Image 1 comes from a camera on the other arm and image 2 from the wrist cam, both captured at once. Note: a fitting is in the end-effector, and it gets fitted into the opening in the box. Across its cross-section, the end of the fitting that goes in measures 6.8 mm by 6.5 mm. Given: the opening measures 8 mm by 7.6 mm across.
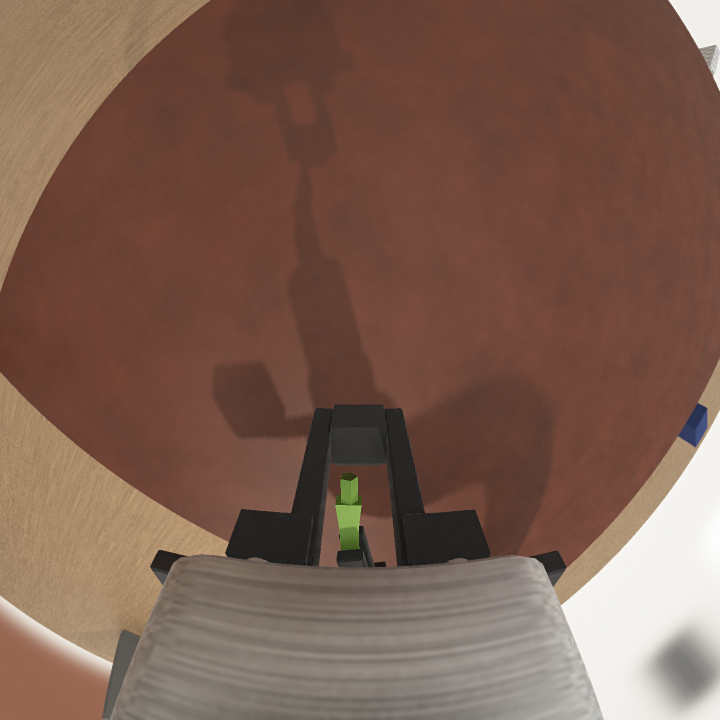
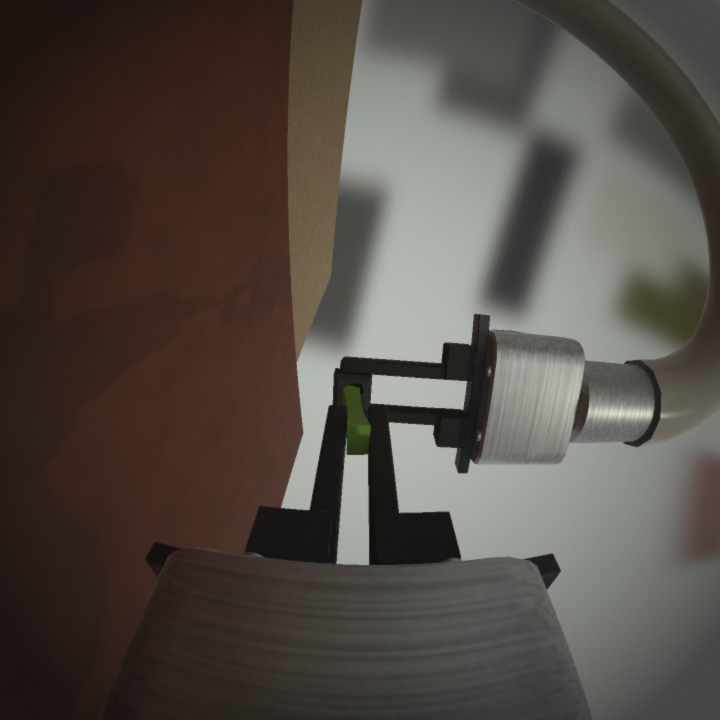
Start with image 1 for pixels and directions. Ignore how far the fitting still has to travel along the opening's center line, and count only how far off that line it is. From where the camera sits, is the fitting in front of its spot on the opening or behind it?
behind
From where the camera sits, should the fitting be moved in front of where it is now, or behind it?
in front
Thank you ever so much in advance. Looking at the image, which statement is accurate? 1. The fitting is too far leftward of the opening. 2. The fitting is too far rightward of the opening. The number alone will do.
1
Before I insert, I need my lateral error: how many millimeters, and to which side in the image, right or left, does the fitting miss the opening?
2 mm, left
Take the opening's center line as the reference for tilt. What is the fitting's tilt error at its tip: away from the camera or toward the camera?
The tip is off by 4° away from the camera.
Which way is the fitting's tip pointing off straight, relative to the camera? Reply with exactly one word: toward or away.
away
